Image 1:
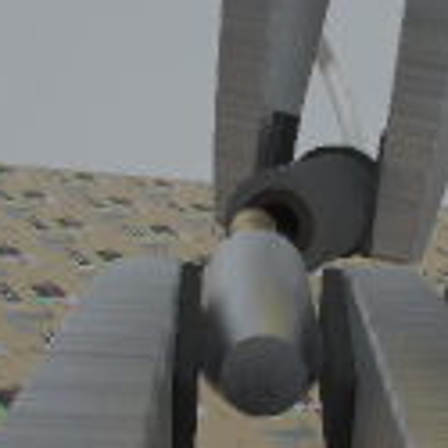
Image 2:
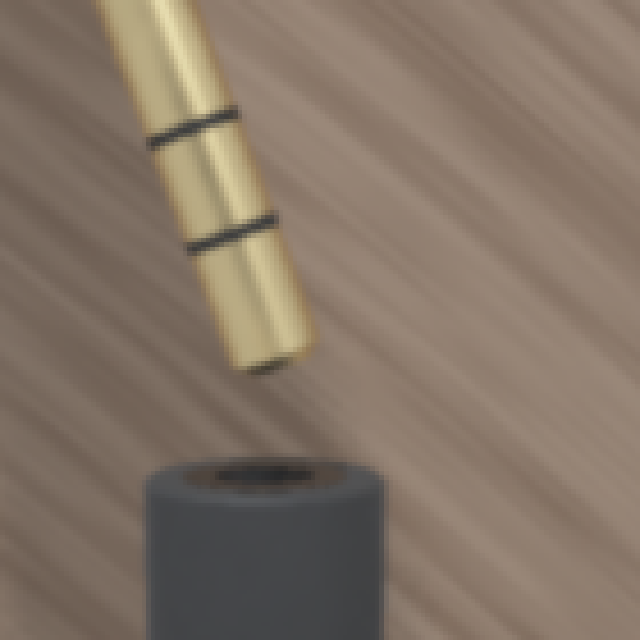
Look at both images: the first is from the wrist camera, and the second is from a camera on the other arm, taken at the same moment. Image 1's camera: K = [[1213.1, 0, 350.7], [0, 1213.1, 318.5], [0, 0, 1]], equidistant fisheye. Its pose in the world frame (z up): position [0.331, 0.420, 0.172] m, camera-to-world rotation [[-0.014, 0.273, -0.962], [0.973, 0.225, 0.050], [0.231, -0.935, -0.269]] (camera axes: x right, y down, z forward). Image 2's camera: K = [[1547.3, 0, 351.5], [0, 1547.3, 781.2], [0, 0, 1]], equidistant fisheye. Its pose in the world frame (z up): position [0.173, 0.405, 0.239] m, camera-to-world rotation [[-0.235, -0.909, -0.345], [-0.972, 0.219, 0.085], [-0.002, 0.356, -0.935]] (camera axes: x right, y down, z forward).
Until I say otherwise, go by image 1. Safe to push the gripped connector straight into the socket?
No. Swing the gripped connector's rear end 10.2° toward the top of the picture and 17.2° further from the camera, pivoting on its tip. Shift the gripped connector 0.8 mm toward the bottom of the picture and 0.8 mm nearer to the camera. Then slide it straight in.
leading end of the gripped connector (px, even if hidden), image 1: (253, 230)
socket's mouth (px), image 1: (276, 226)
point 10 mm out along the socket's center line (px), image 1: (254, 235)
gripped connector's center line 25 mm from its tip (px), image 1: (255, 268)
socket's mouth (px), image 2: (265, 475)
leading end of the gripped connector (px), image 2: (280, 365)
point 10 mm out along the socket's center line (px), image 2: (264, 330)
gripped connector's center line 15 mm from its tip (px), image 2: (203, 157)
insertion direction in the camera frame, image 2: [-0.01, 0.93, 0.36]
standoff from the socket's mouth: 7.6 mm
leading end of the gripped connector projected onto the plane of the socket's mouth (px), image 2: (280, 476)
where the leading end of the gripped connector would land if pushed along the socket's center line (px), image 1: (270, 223)
